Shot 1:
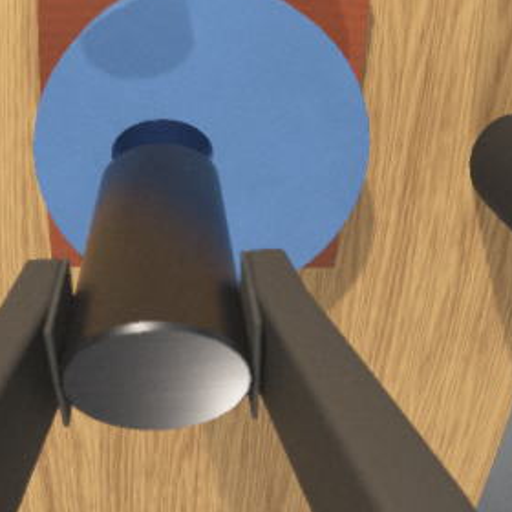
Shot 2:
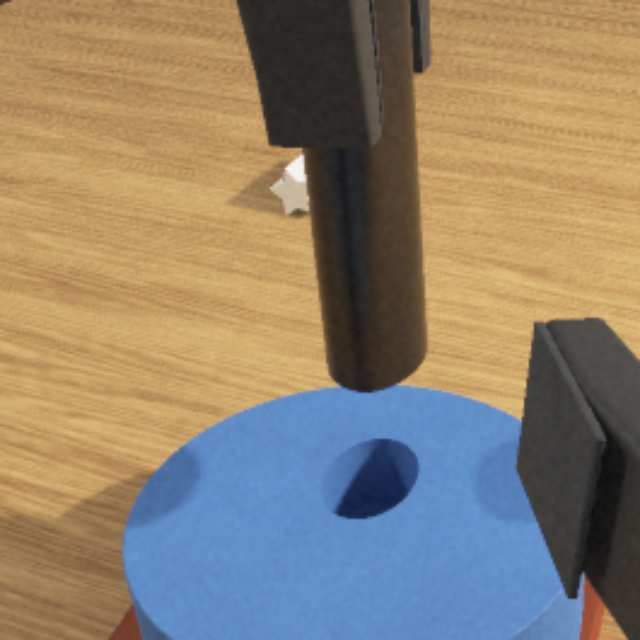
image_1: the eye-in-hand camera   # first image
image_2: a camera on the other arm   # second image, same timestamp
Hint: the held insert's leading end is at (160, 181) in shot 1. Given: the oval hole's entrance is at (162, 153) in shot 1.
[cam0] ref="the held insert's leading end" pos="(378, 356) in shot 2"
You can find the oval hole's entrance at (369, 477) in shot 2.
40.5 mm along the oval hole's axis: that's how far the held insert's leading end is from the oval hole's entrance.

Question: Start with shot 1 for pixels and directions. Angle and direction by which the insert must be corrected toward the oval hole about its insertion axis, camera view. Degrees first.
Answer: 3° clockwise
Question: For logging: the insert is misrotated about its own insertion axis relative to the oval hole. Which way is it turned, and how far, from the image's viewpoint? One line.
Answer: counterclockwise 3 degrees
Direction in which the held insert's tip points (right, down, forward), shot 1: [-0.09, -0.54, 0.84]
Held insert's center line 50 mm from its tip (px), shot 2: (362, 175)
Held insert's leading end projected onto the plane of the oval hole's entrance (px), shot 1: (161, 140)
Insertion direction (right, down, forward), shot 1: [-0.09, -0.54, 0.84]
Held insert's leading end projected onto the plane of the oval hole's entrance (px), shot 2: (388, 479)
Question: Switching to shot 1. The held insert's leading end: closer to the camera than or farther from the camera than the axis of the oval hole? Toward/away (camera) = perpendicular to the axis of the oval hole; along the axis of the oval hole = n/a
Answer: Closer
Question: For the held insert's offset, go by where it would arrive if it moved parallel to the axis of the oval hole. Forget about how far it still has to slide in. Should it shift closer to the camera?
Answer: No
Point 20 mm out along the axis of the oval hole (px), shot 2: (364, 419)
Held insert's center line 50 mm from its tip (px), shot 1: (157, 259)
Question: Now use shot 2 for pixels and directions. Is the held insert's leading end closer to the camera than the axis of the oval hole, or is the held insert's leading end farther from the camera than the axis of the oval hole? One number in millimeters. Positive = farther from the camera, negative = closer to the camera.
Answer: -1.6
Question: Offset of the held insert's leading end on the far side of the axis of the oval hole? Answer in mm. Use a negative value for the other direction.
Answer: -1.6
